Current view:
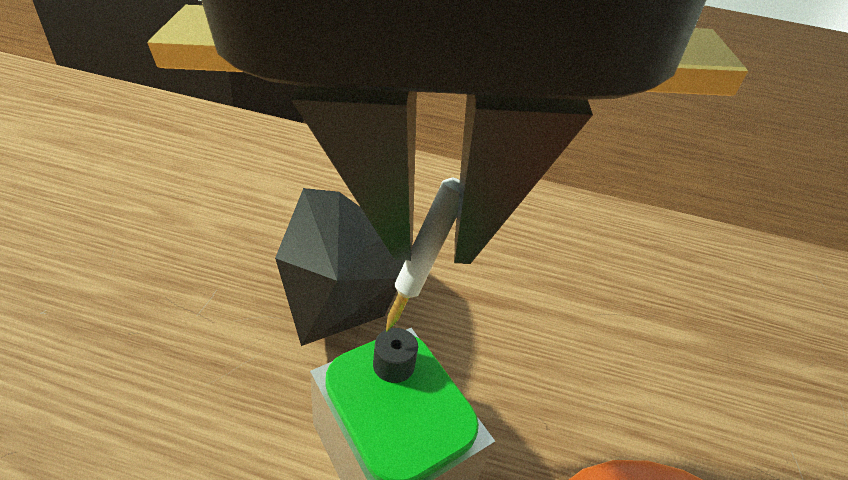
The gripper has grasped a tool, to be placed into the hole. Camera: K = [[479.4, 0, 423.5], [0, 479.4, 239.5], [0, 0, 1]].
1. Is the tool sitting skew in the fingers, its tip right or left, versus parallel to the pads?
Left
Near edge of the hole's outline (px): x=396, y=349
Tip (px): x=386, y=331

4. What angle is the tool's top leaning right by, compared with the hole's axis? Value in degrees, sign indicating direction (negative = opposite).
16.2

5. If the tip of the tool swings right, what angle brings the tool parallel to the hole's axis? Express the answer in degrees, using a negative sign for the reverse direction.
16.2
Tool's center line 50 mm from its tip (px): x=450, y=196

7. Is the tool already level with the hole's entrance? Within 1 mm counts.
No
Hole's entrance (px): x=396, y=344

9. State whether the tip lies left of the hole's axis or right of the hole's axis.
Left
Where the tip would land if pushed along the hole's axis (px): x=385, y=343
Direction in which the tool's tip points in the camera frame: [-0.40, 0.85, 0.33]

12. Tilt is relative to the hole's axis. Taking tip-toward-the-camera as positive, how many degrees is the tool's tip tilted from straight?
19.3 degrees

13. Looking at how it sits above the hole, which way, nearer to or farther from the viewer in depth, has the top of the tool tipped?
Away from the viewer
